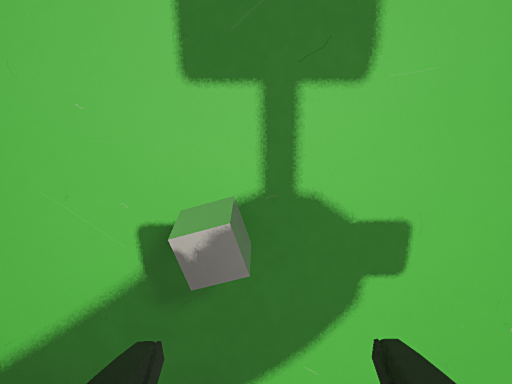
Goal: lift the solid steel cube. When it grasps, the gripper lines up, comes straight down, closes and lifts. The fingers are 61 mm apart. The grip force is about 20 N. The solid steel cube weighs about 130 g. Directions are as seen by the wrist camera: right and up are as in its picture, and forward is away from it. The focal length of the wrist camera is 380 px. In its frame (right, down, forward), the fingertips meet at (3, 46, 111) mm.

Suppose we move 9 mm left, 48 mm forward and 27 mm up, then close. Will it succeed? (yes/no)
yes

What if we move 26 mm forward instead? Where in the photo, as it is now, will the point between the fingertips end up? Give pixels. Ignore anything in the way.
(265, 319)

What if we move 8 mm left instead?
(238, 348)

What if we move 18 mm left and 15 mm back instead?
(196, 374)

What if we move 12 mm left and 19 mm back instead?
(218, 381)
